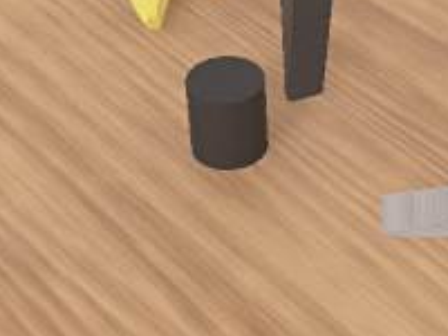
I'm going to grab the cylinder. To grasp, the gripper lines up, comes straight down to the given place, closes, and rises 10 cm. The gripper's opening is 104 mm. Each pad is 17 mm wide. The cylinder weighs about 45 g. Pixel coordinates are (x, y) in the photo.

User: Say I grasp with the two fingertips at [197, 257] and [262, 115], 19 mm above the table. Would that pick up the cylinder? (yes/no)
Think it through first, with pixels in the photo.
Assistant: Way in: a finger hits the cylinder at [265, 78].
Answer: no
